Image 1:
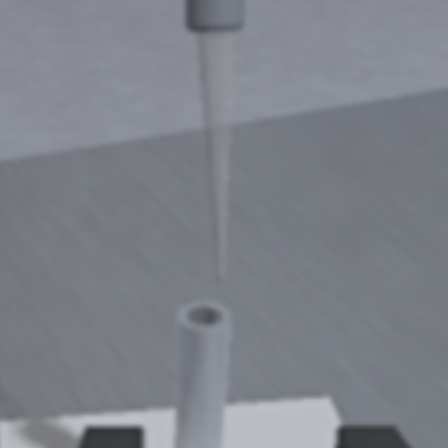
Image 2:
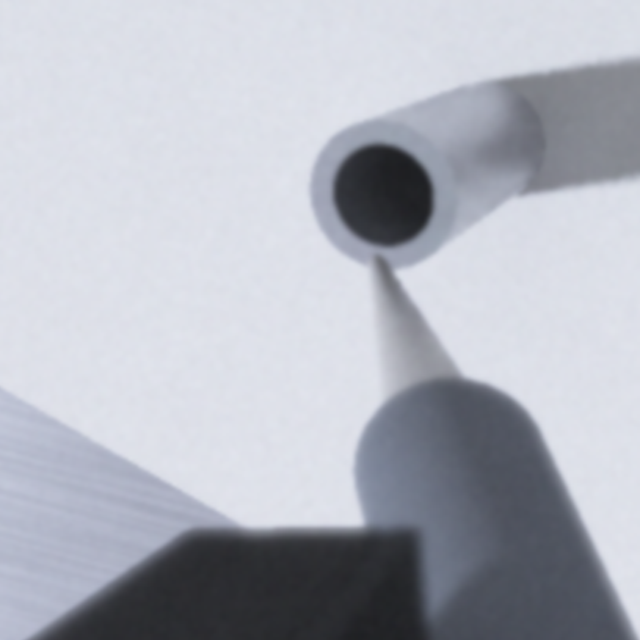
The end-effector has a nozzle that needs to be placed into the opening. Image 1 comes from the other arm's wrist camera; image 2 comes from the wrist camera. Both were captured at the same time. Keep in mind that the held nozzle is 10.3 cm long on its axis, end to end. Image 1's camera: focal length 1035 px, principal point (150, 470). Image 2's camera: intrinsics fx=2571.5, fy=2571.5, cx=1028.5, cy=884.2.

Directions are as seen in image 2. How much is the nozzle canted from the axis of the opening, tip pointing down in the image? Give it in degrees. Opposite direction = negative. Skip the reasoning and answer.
-8.1

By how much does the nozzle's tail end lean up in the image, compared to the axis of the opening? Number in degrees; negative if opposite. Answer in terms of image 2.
-8.1

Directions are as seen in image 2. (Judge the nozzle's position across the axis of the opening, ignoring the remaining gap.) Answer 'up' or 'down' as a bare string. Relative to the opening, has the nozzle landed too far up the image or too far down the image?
down

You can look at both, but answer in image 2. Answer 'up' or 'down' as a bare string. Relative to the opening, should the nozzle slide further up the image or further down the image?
up

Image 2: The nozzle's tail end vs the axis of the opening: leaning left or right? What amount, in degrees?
14.3 degrees right

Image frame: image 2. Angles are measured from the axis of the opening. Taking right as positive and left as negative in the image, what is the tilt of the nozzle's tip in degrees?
-14.3°

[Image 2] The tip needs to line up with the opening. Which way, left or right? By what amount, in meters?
0.0004 m left

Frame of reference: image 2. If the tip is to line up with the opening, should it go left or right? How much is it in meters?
0.0004 m left

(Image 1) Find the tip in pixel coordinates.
(220, 279)

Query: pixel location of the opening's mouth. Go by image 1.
(204, 315)

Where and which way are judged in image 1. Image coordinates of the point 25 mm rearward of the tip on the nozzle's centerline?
(217, 156)

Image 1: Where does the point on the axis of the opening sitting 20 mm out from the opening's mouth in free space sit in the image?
(208, 229)

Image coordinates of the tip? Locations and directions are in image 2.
(377, 264)

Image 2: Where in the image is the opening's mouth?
(383, 195)

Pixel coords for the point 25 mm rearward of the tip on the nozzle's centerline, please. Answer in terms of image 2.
(411, 357)

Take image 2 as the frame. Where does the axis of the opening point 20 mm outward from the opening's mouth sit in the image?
(334, 221)

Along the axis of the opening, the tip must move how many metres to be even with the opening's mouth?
0.0071 m

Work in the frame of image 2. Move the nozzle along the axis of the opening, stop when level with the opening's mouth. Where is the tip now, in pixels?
(393, 253)

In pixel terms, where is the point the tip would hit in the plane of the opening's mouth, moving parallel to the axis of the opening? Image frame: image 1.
(218, 308)

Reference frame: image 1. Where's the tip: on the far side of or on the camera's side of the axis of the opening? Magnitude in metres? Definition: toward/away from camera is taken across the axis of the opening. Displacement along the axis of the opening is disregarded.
0.0034 m to the far side

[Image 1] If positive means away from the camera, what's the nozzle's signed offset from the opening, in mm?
+3.4 mm

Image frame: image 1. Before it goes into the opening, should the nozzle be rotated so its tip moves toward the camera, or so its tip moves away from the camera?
It should be rotated so its tip moves away from the camera.
